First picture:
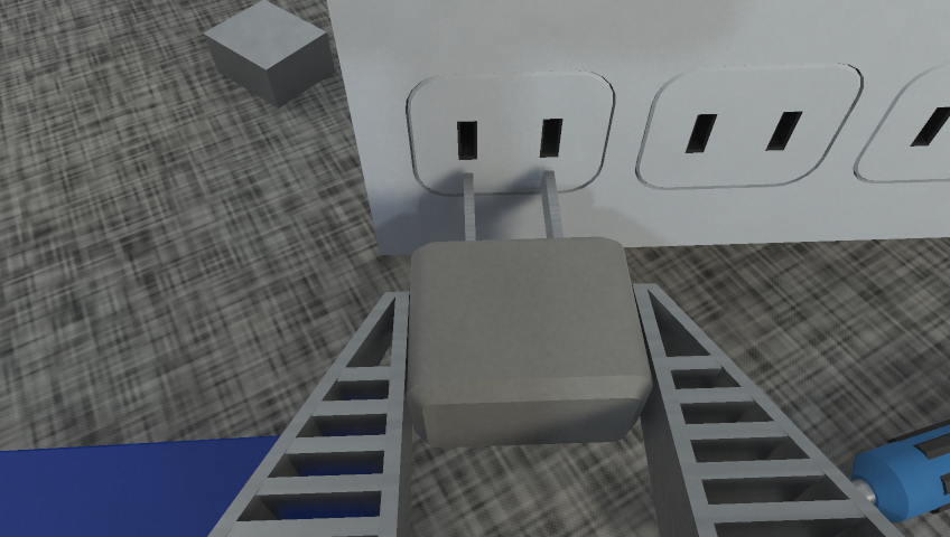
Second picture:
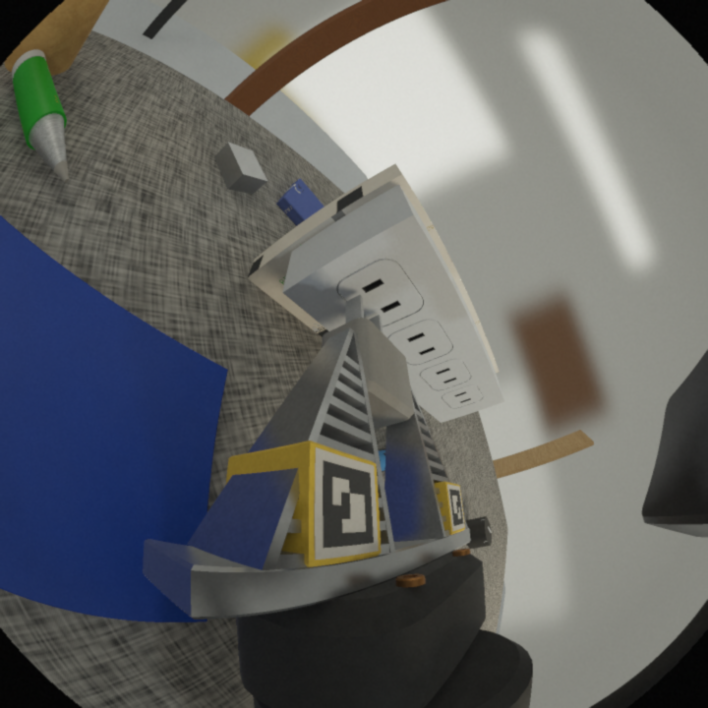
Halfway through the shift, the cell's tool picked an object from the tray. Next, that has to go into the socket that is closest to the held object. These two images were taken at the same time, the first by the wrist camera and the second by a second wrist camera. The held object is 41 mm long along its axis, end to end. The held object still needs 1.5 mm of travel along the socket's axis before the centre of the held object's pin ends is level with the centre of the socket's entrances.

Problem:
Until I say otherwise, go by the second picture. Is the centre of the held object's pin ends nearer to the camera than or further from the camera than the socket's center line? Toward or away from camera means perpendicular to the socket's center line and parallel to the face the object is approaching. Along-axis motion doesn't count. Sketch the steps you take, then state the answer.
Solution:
The second picture: tip at [363, 308], socket at [382, 296]
The first picture: tip at [508, 184], socket at [509, 139]
Let g be the gap along the axis, d the offset away from the second picture's camera, and s the offset to the right in the second picture
s ≈ -7.2 mm
In the second picture it looks 3.4 mm out along the axis: 0.69 g + 0.72 d + 0.04 s = 3.4
In the first picture it looks -0.9 mm across the axis (right is positive): 0.84 d + 0.55 s = -0.9
Solving: g = 1.5 mm, d = 3.6 mm
Final answer: further

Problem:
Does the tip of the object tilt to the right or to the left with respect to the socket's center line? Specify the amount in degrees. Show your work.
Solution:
Tip at [363, 308]
30 mm back along its center line: [368, 379]
If it were straight, that would be at [368, 379]
The difference has a component of 0.0 px to the right
At about 3.29 px/mm, that's 0.0 / 3.29 = 0.0 mm
Its tail end leans asin(0.0 / 30) = 0° that way
Final answer: 0 degrees

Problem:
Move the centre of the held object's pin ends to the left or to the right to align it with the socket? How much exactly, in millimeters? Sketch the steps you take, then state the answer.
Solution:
Tip at [363, 308], socket at [382, 296]
Gap along the axis ≈ 1.5 mm
Pushed straight in, it lands at [363, 305]
Its miss has a component of 19.6 px to the left
Scale that way ≈ 2.73 px/mm
Offset = 19.6 / 2.73 = 7.2 mm
Final answer: right, 7.2 mm
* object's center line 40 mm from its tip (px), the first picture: [528, 417]
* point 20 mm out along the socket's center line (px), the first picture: [518, 241]
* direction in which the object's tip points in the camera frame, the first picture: [-0.03, -0.80, 0.60]
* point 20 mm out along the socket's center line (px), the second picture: [388, 340]
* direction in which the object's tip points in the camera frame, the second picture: [-0.03, -0.80, 0.60]
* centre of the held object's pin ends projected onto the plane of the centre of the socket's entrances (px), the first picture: [507, 177]
